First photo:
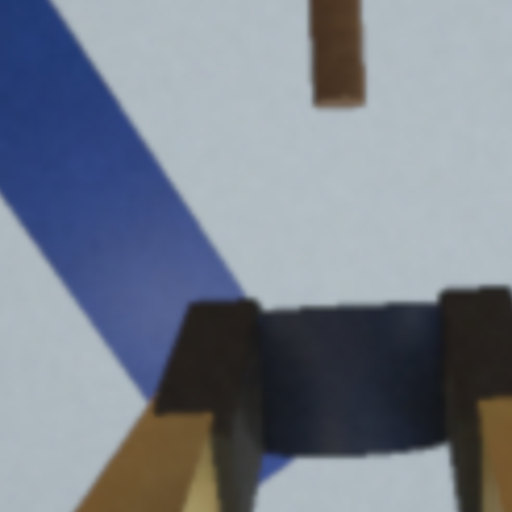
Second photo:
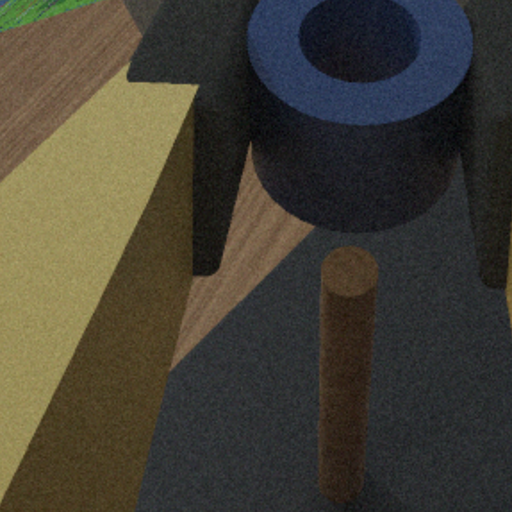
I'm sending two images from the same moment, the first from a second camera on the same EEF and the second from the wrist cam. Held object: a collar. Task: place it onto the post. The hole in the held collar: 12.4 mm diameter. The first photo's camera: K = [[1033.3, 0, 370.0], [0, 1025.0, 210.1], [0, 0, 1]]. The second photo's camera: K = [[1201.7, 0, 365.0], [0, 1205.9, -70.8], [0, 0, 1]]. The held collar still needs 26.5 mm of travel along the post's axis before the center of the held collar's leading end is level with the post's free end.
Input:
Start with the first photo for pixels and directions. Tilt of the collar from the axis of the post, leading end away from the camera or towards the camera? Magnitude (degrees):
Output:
0°
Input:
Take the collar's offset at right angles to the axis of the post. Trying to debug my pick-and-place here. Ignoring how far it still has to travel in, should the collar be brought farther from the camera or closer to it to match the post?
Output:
Farther
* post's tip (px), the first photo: [339, 104]
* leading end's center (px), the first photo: [349, 306]
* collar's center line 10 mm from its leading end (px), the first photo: [352, 386]
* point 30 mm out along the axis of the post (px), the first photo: [350, 334]
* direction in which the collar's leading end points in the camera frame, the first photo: [-0.05, -0.99, 0.12]
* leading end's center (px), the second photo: [354, 147]
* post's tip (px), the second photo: [349, 270]
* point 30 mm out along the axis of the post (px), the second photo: [356, 114]
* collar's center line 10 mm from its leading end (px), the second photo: [357, 86]
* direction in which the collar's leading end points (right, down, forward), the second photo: [-0.04, 0.75, 0.66]
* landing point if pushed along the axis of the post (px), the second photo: [349, 282]
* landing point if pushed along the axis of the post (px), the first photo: [339, 101]
